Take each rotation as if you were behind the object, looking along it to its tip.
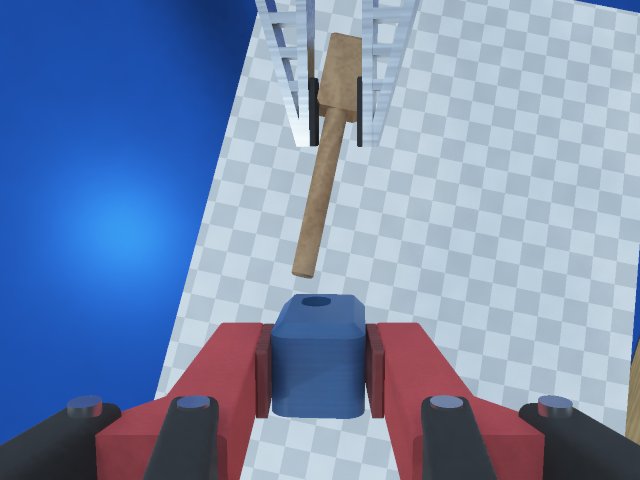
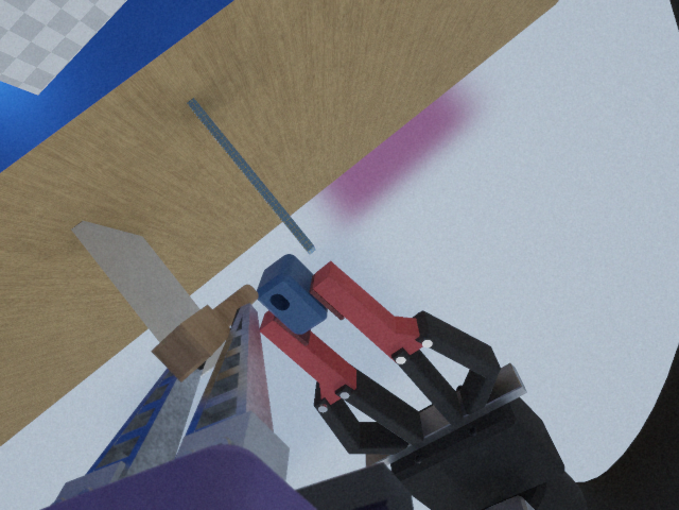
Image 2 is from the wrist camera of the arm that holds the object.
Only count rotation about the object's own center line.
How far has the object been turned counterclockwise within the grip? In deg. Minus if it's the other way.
15

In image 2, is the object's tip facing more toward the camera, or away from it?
Away

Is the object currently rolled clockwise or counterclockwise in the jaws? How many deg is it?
15° counterclockwise
